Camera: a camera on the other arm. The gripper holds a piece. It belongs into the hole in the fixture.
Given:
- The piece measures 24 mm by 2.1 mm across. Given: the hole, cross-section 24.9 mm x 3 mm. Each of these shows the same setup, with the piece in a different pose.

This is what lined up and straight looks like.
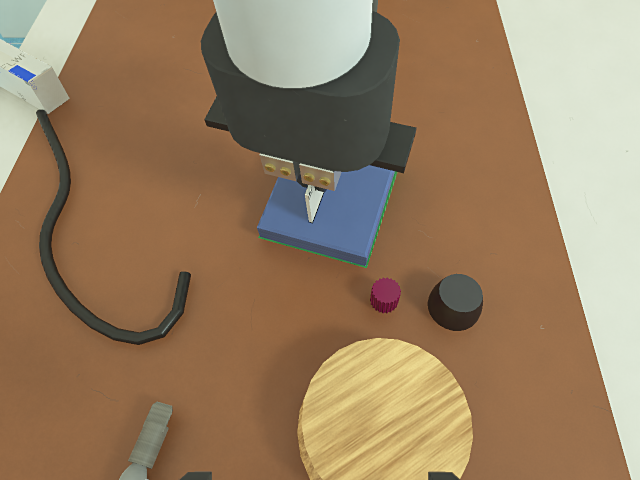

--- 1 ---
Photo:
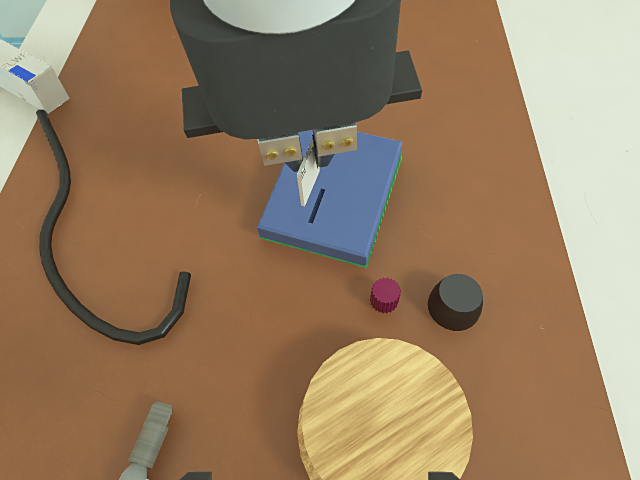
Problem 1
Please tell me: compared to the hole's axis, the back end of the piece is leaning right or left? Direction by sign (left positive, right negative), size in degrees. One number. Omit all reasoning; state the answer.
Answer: -1

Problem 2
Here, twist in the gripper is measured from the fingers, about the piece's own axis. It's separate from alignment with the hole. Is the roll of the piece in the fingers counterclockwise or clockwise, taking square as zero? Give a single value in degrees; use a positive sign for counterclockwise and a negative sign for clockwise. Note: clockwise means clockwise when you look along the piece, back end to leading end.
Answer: -29

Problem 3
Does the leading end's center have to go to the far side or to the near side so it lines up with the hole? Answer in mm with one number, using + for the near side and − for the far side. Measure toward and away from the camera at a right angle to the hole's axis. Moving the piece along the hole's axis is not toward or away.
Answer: -4.5

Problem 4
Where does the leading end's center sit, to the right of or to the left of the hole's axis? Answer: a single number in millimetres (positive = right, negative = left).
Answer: -2.5

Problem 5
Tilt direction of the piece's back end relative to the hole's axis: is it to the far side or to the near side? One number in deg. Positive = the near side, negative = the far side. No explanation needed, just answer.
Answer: 1

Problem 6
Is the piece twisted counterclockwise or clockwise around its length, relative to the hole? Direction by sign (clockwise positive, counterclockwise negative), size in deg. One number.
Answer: 2
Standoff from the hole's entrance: 28.0 mm

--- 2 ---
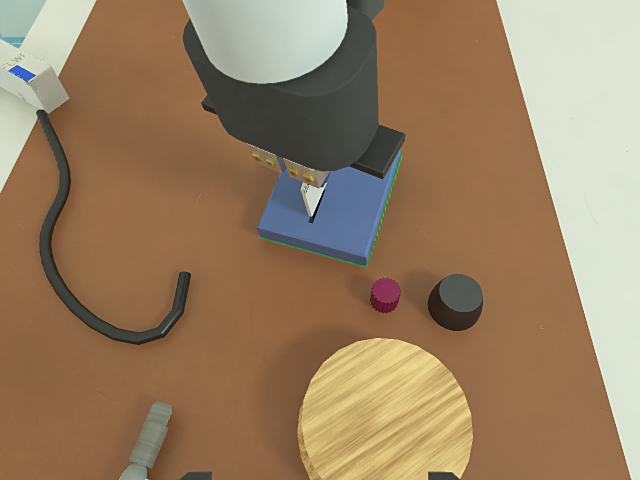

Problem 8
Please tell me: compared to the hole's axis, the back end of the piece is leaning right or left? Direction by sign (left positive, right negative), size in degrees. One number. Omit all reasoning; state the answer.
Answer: 4

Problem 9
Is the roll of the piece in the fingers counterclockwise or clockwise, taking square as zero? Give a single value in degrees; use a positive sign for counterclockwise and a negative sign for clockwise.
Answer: 7

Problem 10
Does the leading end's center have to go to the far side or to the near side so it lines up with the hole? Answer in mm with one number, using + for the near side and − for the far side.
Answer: 2.2

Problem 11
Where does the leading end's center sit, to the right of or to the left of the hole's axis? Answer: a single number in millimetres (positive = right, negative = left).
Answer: 1.0

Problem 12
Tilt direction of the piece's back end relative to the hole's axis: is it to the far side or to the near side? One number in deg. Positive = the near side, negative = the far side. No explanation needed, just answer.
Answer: 0

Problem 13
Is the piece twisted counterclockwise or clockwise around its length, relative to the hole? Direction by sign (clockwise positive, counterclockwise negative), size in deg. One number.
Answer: 3
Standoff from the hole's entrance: 3.3 mm

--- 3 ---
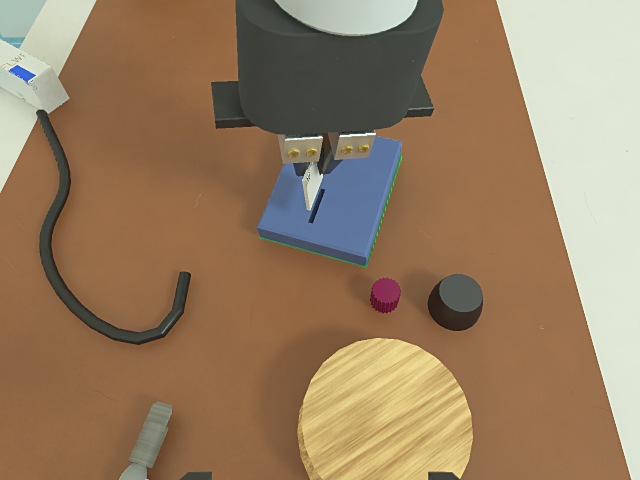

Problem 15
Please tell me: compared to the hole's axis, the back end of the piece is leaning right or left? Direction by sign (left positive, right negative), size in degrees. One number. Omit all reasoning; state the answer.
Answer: 0

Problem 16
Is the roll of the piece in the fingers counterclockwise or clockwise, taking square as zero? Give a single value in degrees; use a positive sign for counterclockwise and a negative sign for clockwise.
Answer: -28

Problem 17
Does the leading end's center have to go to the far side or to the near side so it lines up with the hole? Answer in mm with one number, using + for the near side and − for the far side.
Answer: -0.3

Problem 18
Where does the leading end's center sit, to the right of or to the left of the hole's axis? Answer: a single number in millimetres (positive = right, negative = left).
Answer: -0.1

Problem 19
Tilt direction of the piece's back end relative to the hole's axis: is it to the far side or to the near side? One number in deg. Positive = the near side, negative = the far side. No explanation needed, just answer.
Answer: 0

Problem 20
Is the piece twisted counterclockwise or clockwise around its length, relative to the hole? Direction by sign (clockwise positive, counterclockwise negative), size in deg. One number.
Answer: 0
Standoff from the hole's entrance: 15.2 mm

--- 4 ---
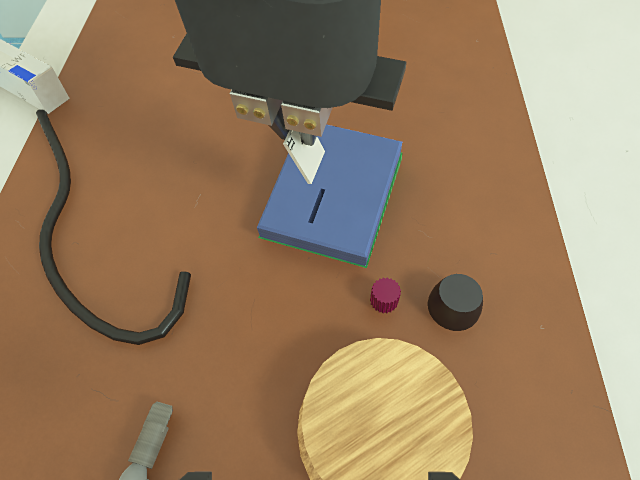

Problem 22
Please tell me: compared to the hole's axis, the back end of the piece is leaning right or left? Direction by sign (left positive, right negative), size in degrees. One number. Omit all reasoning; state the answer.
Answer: 18

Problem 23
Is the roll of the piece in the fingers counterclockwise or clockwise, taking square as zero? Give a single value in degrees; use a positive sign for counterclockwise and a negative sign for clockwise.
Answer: -1

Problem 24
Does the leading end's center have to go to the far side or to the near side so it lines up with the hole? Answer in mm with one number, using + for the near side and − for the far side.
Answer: 6.2

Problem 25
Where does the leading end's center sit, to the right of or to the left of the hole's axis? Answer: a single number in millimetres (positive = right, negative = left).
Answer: 2.5

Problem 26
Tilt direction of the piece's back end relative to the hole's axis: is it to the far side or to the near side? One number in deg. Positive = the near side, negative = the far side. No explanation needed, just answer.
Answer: -13

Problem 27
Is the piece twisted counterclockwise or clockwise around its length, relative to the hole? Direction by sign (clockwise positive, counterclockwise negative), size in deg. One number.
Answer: -1
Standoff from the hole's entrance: 31.5 mm

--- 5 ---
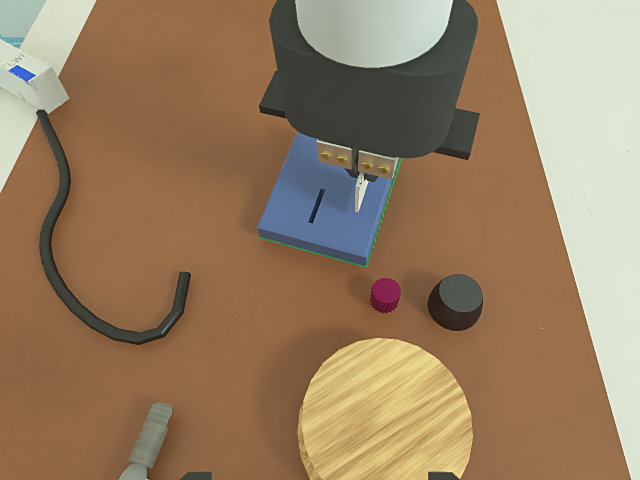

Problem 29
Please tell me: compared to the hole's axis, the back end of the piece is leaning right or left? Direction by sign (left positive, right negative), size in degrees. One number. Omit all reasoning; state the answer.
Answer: 0

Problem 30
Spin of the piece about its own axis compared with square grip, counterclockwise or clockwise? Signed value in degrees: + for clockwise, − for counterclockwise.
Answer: 0

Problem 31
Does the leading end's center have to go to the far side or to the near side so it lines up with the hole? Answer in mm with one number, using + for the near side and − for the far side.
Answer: 2.0

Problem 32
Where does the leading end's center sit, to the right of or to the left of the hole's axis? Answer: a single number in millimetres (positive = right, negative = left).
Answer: 27.6

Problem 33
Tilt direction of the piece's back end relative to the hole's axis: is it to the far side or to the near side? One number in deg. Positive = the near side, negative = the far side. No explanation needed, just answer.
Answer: 3

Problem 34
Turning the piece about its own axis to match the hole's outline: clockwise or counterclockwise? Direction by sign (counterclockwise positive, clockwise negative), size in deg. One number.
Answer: 0
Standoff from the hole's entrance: 7.0 mm
